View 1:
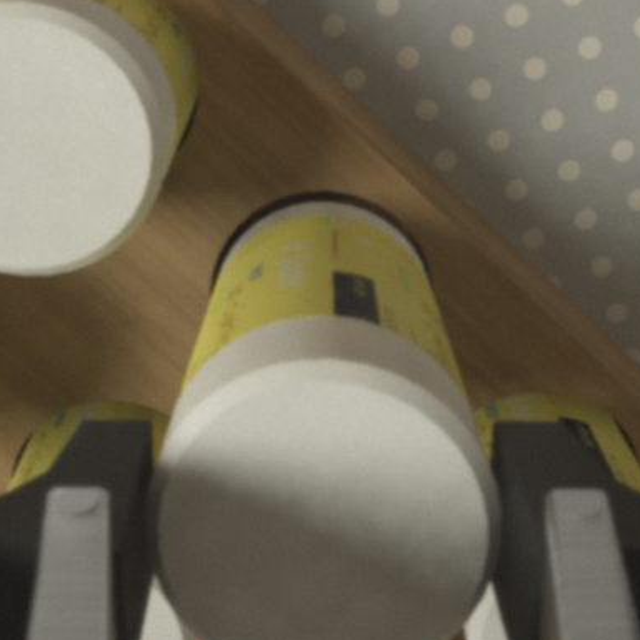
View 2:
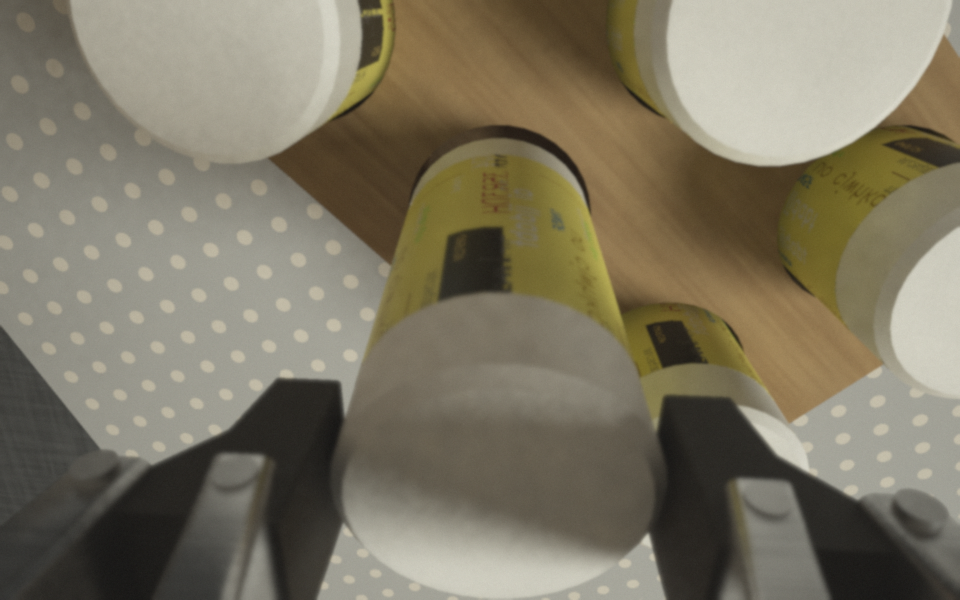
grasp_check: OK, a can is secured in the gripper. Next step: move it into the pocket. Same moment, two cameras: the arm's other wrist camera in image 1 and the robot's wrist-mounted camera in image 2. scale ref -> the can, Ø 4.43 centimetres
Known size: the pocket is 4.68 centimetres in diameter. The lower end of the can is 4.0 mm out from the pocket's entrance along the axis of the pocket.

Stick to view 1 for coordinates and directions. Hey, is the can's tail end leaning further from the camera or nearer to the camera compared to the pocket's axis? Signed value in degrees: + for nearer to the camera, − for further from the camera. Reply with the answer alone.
6

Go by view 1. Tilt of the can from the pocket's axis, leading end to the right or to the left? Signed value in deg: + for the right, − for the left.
1

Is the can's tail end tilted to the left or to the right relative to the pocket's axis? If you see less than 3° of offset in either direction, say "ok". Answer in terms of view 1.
ok
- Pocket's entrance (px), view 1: (321, 296)
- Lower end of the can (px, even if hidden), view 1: (322, 304)
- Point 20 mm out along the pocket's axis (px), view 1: (323, 339)
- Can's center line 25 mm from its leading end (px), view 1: (322, 349)
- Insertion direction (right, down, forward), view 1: [0.01, -0.28, 0.96]
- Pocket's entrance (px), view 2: (498, 217)
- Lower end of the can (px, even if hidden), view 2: (497, 223)
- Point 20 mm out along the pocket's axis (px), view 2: (496, 246)
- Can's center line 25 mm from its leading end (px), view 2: (497, 272)
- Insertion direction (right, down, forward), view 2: [0.05, -0.44, 0.89]
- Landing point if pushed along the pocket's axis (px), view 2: (498, 217)
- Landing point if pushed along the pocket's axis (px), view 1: (322, 296)

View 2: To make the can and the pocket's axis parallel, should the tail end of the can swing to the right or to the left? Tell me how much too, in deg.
Left, 2°

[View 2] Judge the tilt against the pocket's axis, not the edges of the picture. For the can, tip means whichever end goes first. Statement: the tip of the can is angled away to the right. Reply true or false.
false
